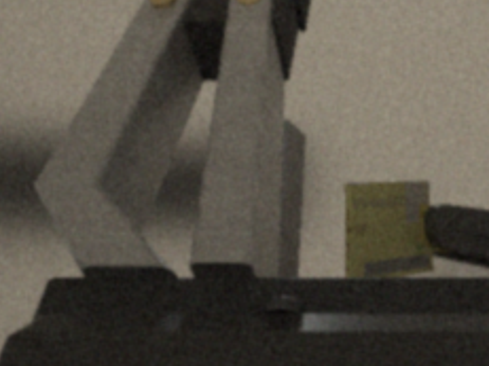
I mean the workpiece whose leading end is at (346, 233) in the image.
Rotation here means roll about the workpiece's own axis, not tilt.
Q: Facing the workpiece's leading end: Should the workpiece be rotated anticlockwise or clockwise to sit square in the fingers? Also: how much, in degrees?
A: Anticlockwise, 3.6°

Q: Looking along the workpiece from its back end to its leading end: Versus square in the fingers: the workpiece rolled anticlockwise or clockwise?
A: Anticlockwise

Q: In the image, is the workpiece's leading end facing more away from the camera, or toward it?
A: Toward
